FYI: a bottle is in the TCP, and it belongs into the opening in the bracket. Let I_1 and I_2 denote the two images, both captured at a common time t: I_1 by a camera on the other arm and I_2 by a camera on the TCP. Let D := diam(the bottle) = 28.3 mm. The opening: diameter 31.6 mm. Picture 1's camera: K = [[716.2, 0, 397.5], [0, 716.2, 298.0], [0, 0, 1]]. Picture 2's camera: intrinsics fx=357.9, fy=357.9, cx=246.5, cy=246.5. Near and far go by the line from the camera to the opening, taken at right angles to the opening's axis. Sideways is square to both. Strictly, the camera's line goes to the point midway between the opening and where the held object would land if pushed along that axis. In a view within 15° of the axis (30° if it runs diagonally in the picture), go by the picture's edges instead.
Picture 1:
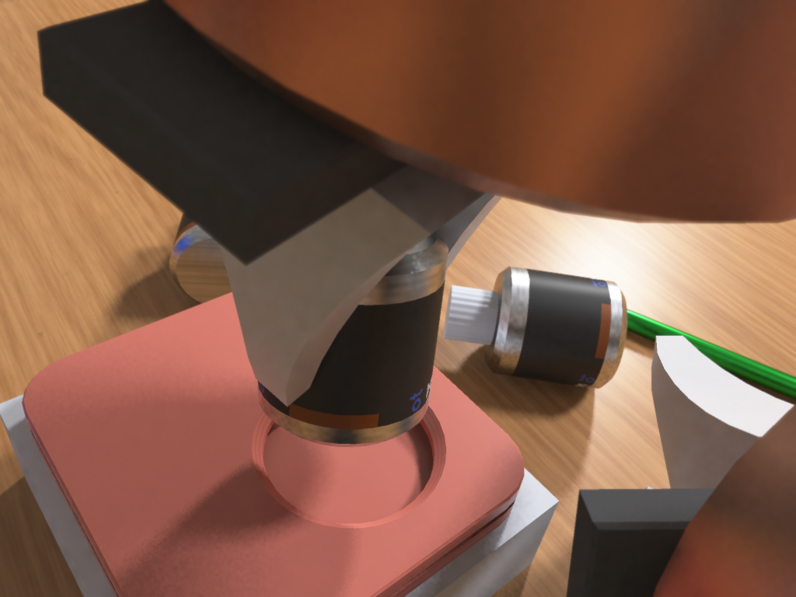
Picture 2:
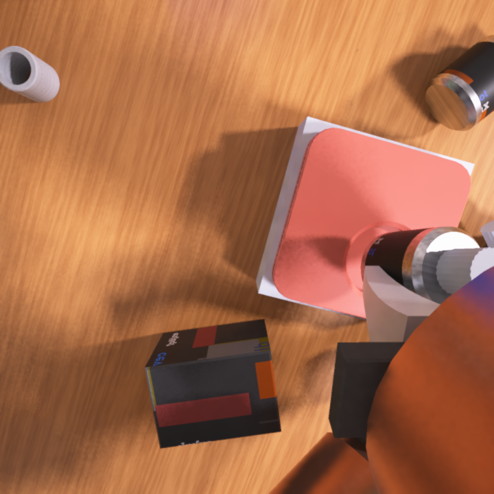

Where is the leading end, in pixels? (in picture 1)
(343, 403)
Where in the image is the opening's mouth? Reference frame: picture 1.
(350, 441)
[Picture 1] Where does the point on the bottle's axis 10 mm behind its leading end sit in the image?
(347, 351)
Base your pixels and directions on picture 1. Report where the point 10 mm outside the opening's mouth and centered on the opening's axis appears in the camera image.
(353, 405)
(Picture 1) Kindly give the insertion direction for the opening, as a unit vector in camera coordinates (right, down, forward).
[-0.10, 0.75, 0.65]
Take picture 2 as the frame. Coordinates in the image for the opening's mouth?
(384, 262)
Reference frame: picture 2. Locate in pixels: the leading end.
(389, 268)
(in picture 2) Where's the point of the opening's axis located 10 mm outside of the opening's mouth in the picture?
(394, 267)
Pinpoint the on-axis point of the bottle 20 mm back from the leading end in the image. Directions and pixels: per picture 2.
(427, 270)
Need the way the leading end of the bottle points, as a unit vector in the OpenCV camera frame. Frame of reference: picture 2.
[-0.26, 0.03, 0.97]
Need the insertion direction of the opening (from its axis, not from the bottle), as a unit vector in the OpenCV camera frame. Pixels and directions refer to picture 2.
[-0.02, -0.15, 0.99]
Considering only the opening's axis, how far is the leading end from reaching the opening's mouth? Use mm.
13 mm
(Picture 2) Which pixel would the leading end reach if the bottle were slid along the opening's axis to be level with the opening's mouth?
(376, 262)
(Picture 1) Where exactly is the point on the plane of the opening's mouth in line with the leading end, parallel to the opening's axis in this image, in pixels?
(339, 451)
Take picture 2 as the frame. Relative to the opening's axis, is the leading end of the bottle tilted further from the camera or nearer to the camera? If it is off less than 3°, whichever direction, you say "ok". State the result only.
Nearer
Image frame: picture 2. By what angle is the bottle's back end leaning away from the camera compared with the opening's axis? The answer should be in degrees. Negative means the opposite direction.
8
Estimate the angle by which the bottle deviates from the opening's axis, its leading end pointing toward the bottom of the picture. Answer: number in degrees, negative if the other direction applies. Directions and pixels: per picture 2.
15
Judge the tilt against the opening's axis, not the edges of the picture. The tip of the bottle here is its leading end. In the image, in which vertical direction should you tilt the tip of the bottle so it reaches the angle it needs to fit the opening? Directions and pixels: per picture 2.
Up
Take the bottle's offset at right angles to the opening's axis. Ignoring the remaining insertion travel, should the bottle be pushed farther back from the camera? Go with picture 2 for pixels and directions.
Yes.
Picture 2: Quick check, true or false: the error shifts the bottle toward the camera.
True
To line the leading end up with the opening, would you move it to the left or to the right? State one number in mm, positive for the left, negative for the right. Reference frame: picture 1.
-2
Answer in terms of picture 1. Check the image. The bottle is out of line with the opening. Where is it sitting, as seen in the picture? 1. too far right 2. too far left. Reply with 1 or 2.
2
